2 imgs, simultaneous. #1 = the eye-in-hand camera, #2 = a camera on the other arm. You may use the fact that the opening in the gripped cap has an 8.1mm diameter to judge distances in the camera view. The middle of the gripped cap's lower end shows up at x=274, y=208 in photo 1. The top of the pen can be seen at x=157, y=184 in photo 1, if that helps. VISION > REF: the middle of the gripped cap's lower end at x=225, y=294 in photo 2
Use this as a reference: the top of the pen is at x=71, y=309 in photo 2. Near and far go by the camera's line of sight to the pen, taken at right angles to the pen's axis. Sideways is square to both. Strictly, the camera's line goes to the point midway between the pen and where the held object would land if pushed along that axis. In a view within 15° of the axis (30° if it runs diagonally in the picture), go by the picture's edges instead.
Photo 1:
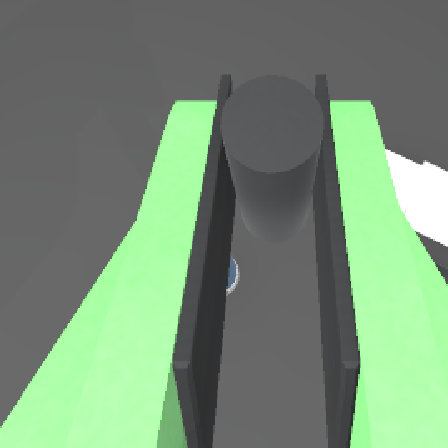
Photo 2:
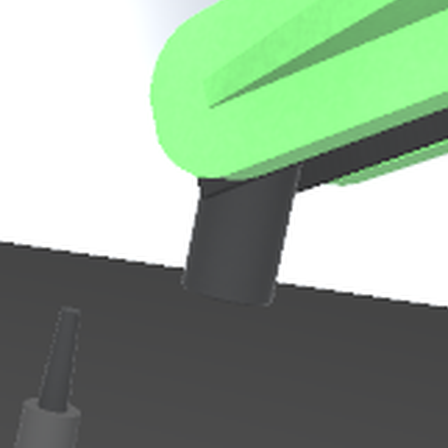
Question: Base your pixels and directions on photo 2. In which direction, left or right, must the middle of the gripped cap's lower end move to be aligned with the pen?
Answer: left
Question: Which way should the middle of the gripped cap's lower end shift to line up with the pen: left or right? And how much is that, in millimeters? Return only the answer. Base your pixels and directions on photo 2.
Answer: 15.9 mm left
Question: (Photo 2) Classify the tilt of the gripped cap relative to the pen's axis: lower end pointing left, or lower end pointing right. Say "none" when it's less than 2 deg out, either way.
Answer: none
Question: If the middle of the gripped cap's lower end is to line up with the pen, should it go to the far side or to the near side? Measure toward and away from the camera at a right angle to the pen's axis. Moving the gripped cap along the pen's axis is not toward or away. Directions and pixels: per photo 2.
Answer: near side
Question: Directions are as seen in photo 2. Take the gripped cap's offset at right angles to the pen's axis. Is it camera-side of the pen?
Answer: No.
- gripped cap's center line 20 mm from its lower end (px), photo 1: x=273, y=167
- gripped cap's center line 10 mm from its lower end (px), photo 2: x=244, y=207
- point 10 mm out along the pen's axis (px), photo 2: x=88, y=218
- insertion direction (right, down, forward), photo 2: [-0.16, 0.97, 0.17]
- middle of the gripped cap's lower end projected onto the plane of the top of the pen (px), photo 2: x=220, y=319
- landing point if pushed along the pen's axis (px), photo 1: x=275, y=213
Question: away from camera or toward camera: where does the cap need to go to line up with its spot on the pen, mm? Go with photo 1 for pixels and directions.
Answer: away from camera, 12.0 mm
